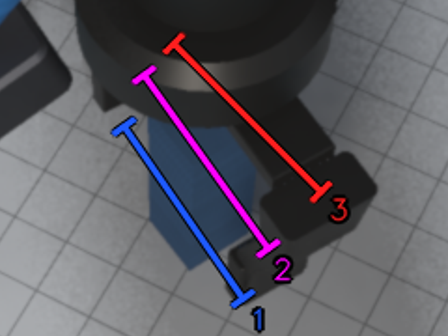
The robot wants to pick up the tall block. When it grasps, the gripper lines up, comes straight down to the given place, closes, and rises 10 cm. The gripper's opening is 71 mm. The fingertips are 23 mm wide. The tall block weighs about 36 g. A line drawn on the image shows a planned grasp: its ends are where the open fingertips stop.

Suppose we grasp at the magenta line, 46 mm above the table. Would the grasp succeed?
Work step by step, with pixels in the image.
Open fingertips: [144, 75] and [268, 248]
Way in: clear.
The fingers overlap it by 25 mm from their tips.
Width at the pads: 23 mm
Once gripped, the pads press on it head-on.
Weight: about 36 g
Center of mass: [201, 175], 2 mm horizontally from the middle of where it's gripped
The pads can hold that.
Answer: Yes
